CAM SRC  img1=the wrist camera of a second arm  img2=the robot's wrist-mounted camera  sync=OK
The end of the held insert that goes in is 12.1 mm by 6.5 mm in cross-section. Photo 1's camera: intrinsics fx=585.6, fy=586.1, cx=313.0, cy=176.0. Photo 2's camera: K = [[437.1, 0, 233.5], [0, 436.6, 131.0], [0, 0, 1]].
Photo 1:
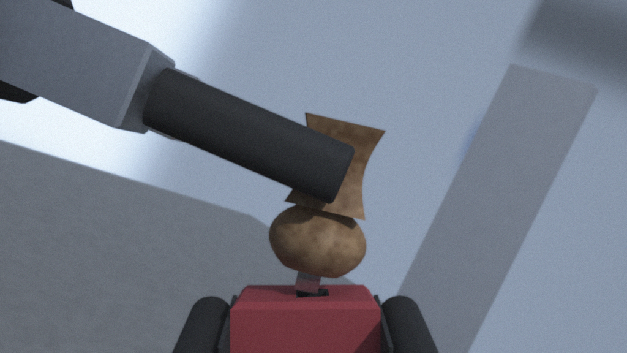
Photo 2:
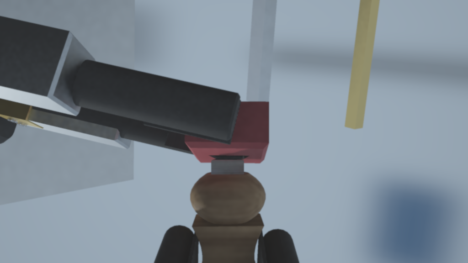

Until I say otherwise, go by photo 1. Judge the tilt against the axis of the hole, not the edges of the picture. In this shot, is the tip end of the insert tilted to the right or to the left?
It's tilted to the left.

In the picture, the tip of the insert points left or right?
left

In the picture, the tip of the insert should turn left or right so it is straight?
right

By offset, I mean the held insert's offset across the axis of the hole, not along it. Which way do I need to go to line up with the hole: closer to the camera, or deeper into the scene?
Deeper into the scene.

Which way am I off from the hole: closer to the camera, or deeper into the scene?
Closer to the camera.

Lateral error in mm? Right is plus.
-2 mm

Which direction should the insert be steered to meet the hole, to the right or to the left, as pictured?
It should be steered to the right.
